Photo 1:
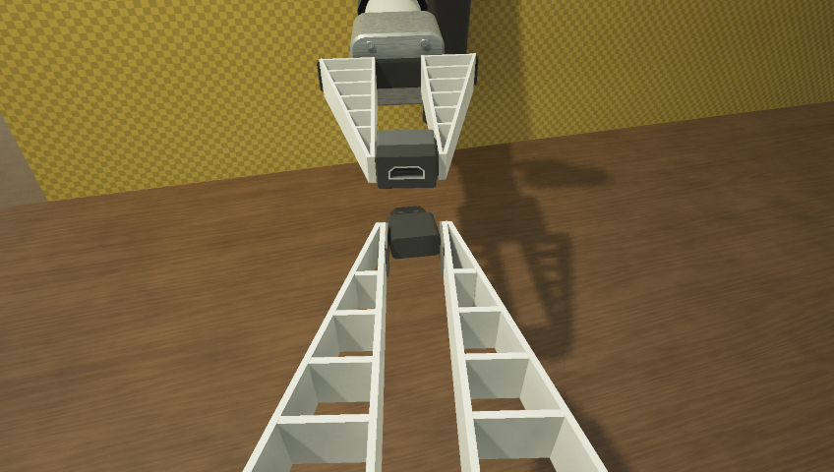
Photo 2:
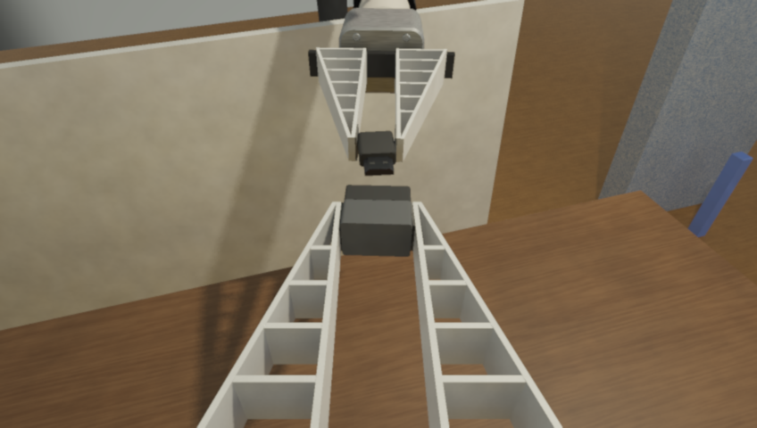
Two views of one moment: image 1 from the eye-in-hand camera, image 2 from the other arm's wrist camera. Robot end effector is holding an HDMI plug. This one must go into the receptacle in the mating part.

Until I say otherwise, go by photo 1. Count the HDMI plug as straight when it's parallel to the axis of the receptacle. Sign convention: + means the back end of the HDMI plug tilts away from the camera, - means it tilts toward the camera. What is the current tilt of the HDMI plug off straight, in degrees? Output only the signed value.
-7.2
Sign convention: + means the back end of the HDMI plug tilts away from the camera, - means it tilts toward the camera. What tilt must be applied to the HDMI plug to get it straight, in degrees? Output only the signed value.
+7.2
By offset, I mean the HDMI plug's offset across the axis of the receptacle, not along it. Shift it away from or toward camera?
Toward
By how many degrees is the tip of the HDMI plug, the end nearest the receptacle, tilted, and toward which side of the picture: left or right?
6.4° to the left
